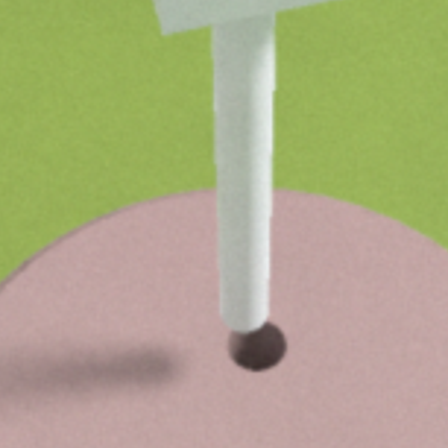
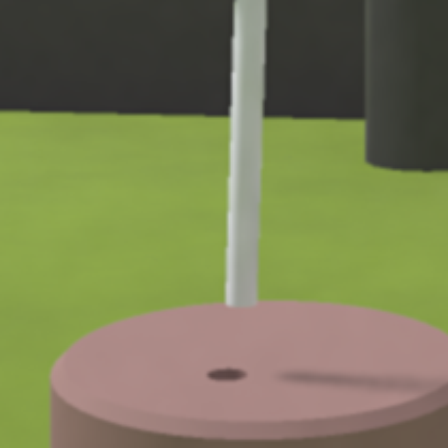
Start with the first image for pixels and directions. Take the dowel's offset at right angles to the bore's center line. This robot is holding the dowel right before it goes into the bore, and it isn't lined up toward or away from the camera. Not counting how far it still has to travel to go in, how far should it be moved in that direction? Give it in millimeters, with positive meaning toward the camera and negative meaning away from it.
-2.0 mm

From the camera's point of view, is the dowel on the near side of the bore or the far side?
The near side.

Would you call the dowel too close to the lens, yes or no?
Yes

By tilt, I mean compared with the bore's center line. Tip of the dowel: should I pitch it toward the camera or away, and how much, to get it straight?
Toward, 4°

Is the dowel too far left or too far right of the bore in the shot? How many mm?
Left, 1.2 mm
